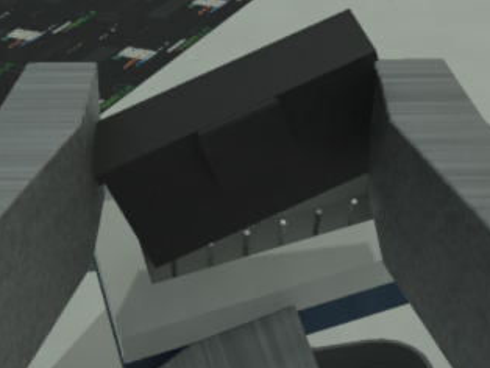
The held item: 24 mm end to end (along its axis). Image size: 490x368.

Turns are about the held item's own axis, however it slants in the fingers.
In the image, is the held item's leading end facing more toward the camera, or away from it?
Away
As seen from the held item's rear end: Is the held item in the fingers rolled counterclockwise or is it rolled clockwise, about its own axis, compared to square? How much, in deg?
Counterclockwise, 19 deg
